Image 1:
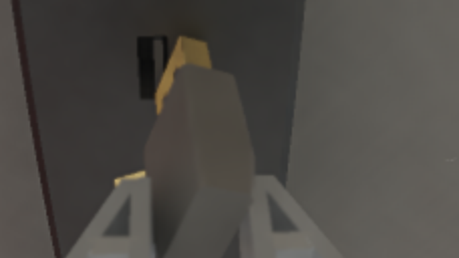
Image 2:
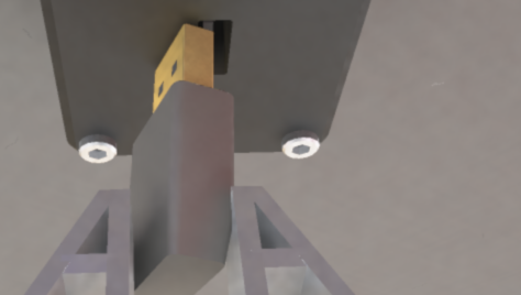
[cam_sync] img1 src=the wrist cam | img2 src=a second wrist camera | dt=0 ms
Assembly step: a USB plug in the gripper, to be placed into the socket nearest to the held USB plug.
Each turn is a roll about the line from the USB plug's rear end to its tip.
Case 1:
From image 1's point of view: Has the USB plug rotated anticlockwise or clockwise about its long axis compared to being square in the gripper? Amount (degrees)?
21° clockwise
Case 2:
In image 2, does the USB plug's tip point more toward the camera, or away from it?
Away
